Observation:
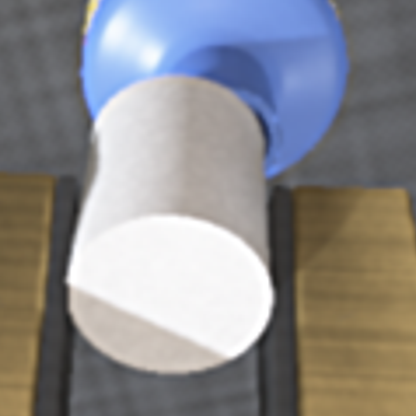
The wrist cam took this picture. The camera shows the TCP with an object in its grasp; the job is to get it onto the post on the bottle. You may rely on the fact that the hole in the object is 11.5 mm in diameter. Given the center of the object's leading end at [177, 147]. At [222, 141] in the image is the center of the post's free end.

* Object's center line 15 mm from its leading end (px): [170, 258]
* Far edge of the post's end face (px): [226, 193]
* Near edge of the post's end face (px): [218, 88]
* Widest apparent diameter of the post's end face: 118 px
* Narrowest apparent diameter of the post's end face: 104 px
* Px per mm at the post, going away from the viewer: 10.4
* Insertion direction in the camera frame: [0.02, -0.43, 0.90]
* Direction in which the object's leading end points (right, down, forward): [0.07, -0.54, 0.84]
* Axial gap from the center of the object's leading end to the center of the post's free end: 1 mm
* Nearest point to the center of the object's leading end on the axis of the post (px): [223, 147]
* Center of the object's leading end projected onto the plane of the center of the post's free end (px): [177, 141]
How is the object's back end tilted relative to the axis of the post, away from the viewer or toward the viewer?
Away
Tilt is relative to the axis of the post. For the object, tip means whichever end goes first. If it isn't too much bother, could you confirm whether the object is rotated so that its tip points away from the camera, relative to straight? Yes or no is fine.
No
